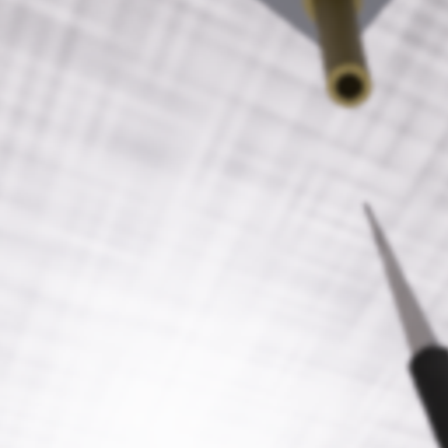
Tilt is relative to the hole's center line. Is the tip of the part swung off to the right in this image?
No.
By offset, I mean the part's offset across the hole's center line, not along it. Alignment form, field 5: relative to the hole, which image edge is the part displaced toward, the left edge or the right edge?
Left edge
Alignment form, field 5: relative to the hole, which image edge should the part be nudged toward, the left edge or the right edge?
Right edge
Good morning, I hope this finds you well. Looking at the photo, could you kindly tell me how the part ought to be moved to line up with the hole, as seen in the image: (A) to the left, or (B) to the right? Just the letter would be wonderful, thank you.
B
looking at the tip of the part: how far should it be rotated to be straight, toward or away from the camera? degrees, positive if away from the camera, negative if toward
+8°
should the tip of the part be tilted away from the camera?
yes
